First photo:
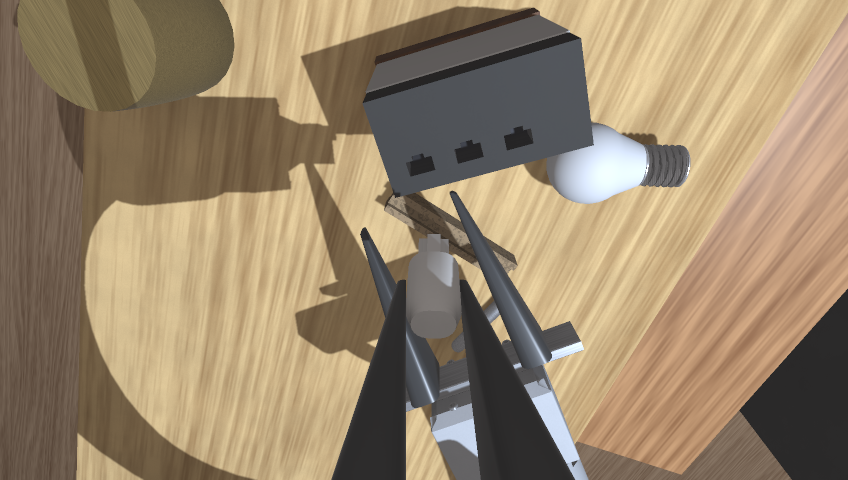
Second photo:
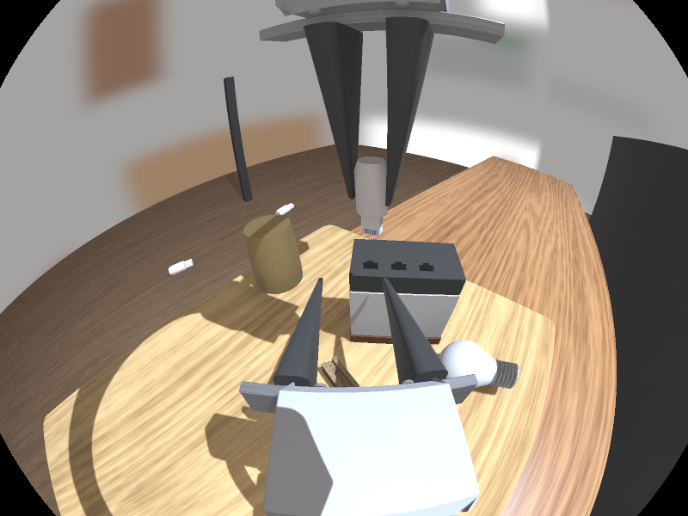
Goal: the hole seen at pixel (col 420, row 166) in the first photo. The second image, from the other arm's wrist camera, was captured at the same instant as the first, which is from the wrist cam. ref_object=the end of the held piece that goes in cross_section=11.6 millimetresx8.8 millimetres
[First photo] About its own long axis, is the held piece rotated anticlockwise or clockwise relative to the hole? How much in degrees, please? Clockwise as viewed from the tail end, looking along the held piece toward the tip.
clockwise, 17°
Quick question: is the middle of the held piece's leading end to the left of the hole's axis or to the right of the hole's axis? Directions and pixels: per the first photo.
right
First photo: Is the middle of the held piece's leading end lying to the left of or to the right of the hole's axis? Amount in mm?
right, 4.8 mm
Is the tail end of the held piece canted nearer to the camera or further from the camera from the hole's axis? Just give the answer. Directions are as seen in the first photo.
further
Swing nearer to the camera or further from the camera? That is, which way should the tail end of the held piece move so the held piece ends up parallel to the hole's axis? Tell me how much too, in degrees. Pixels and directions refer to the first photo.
nearer, 2°
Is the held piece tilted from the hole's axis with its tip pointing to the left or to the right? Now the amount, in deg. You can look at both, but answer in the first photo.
right, 1°
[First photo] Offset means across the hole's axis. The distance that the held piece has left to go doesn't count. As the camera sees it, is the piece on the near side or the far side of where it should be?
the far side
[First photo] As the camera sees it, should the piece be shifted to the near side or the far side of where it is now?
the near side
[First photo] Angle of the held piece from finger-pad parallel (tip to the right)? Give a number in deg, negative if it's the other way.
+3
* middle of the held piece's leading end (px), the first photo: (433, 245)
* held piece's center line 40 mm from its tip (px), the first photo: (433, 310)
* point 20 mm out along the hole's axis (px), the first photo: (420, 183)
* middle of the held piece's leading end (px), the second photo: (372, 231)
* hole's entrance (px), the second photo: (370, 265)
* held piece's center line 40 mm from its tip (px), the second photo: (371, 172)
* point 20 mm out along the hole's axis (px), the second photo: (371, 245)
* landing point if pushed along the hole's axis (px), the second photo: (370, 281)
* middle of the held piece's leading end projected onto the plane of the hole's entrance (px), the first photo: (431, 198)
